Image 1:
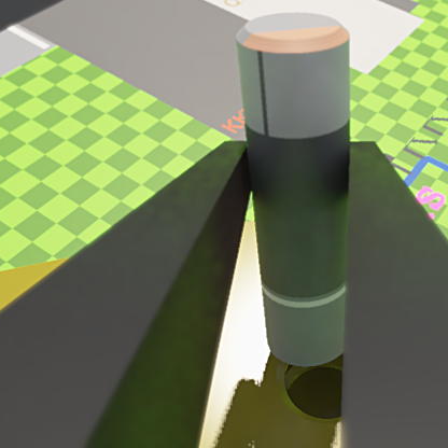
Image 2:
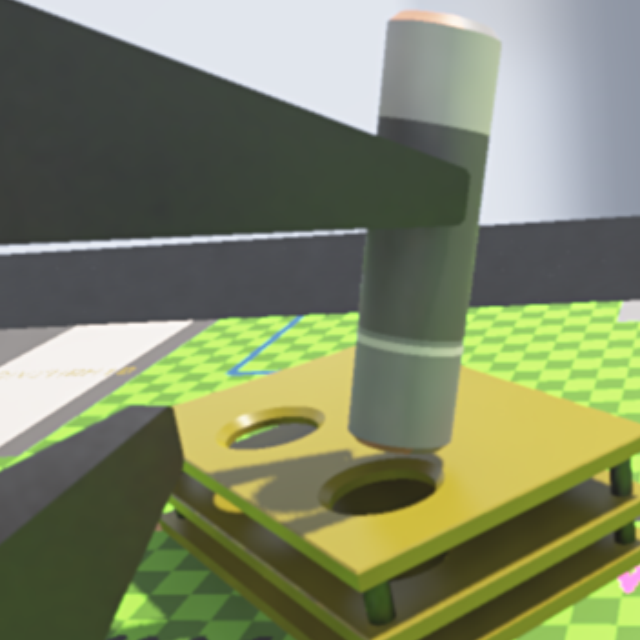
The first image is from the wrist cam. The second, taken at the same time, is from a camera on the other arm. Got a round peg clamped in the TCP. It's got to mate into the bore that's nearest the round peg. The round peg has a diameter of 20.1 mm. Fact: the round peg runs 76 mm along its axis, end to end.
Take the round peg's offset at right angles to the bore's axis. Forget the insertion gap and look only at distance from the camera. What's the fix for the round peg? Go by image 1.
Move it toward the camera.
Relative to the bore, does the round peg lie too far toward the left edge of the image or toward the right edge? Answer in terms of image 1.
It lies too far toward the left edge.
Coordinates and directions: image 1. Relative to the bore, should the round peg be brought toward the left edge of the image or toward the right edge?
It should be brought toward the right edge.
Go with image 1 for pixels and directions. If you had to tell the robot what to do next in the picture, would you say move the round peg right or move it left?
I'd say move it right.
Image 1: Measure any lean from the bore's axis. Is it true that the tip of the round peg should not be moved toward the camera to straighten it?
Yes
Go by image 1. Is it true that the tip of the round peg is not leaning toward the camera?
No
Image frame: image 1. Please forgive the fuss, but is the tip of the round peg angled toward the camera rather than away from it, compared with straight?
Yes
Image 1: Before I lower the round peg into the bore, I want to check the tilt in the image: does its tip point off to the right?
Yes
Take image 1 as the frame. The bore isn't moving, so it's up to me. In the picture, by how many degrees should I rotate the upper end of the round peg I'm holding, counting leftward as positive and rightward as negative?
-5°
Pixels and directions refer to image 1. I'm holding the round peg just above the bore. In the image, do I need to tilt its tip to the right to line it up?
No
